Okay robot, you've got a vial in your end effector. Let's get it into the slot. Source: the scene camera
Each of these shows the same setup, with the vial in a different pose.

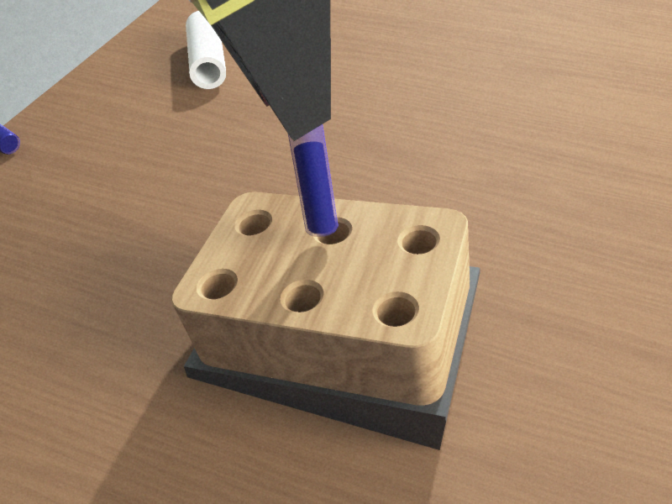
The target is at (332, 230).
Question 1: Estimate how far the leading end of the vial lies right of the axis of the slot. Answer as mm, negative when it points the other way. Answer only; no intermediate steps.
-4.2
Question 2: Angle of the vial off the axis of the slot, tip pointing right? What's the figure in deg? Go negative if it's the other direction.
-3.4
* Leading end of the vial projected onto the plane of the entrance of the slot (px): (324, 241)

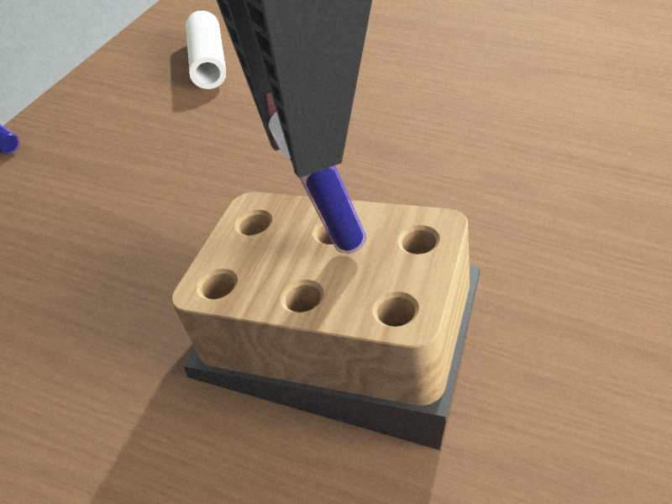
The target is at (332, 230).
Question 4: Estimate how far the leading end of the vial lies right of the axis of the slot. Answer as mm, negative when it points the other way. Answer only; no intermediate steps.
6.6
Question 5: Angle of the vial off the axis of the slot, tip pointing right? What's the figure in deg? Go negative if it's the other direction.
9.8
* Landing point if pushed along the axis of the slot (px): (352, 250)

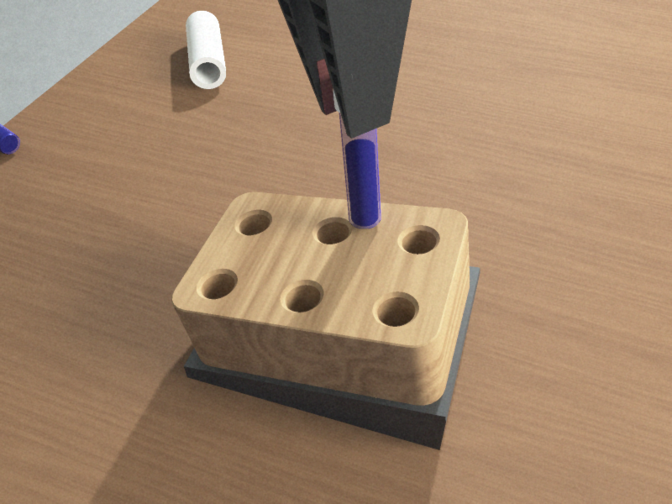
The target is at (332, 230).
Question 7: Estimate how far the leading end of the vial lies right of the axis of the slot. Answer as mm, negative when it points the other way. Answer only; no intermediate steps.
14.7
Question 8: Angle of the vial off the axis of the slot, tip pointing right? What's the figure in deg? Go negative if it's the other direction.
-4.7
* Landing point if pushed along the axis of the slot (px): (365, 224)

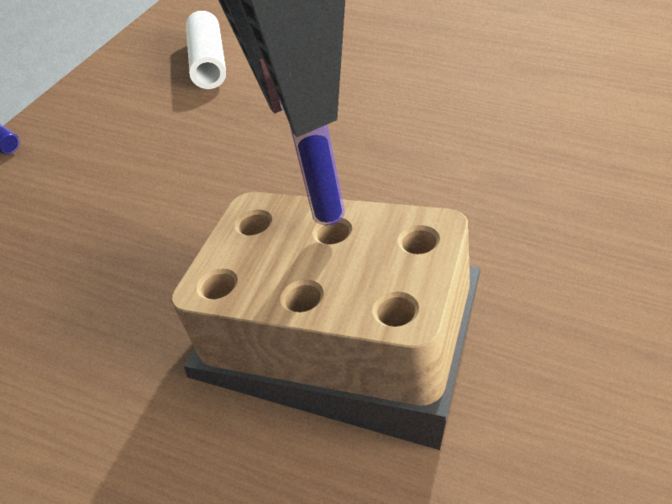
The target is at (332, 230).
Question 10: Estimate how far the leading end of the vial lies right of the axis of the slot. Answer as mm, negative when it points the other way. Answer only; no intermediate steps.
0.0
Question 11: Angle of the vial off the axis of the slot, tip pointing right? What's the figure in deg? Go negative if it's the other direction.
0.0
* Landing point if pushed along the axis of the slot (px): (332, 230)

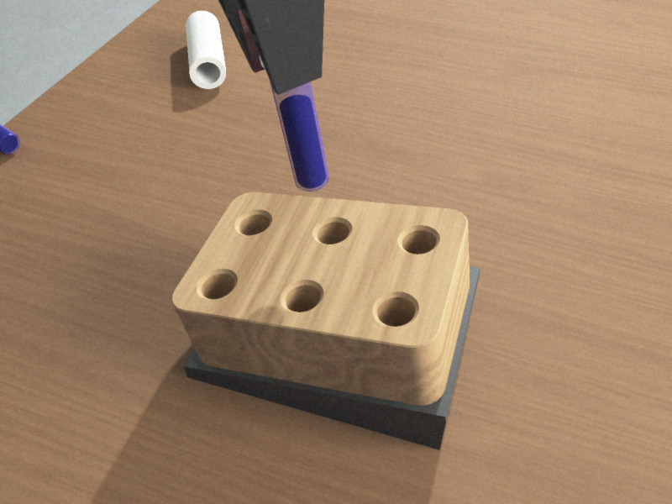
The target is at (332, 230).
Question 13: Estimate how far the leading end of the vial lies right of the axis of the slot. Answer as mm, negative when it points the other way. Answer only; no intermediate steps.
-3.5
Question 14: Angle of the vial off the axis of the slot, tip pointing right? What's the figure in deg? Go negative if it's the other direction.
-0.6
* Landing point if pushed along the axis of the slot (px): (324, 233)

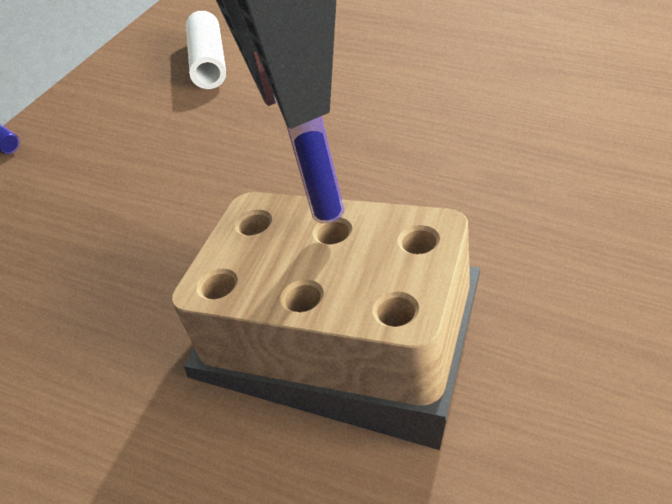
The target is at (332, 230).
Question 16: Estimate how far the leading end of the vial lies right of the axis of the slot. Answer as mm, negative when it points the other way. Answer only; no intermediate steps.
0.0
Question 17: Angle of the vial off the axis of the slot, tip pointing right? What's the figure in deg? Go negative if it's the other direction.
1.7
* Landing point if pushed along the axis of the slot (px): (332, 230)

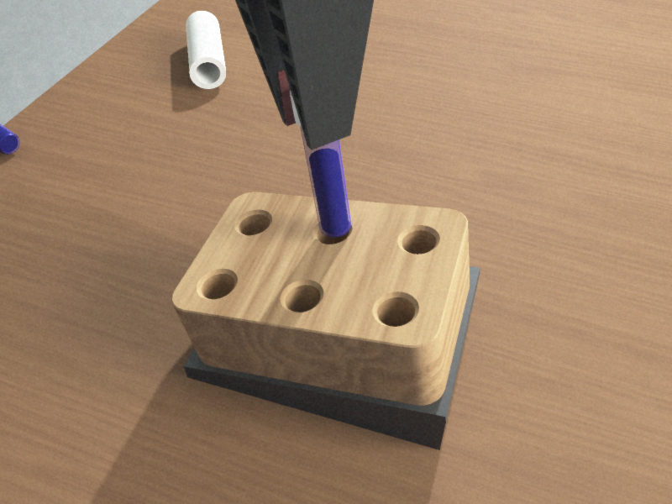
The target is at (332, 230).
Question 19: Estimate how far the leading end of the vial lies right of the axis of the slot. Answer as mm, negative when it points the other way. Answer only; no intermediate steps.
1.7
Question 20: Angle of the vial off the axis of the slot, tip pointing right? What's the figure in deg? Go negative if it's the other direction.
-2.2
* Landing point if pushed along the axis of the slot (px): (336, 231)

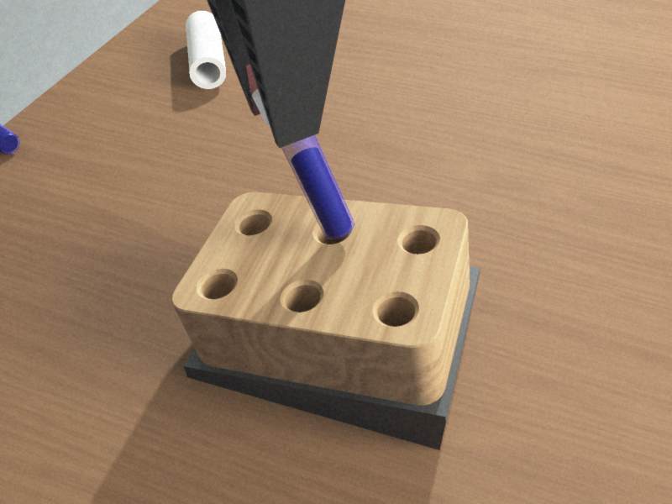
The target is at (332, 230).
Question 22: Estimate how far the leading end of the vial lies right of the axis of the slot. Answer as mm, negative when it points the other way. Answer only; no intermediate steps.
3.2
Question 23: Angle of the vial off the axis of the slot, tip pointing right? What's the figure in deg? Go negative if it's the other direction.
11.3
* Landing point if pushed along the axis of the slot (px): (341, 239)
